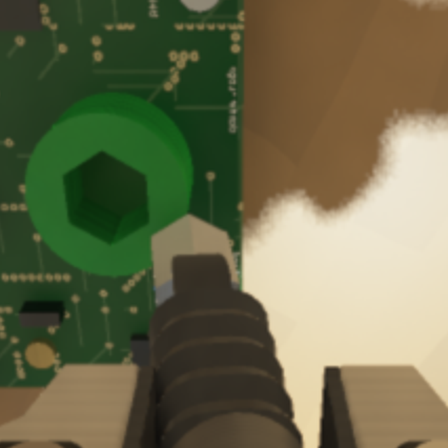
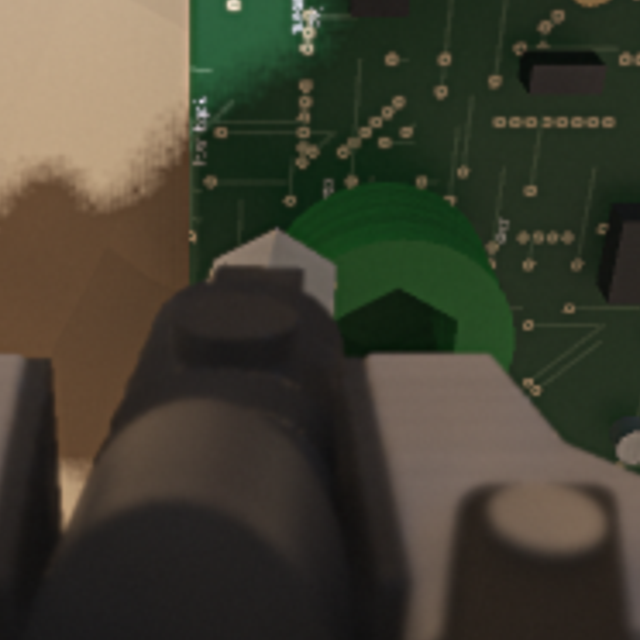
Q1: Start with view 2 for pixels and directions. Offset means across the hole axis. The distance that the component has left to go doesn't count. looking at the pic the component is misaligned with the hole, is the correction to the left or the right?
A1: to the right
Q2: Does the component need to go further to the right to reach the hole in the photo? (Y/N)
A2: Y
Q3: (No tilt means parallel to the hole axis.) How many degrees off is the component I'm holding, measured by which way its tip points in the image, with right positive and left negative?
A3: 6°
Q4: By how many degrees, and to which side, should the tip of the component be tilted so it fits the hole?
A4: 6° to the left
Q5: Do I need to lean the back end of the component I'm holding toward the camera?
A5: No.
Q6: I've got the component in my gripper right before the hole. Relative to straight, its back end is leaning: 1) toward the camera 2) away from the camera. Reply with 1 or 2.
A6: 1
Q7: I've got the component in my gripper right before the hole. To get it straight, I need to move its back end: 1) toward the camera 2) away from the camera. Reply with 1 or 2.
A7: 2
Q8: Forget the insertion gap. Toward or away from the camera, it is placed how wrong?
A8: Too much toward the camera
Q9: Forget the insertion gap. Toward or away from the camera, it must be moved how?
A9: Away from the camera
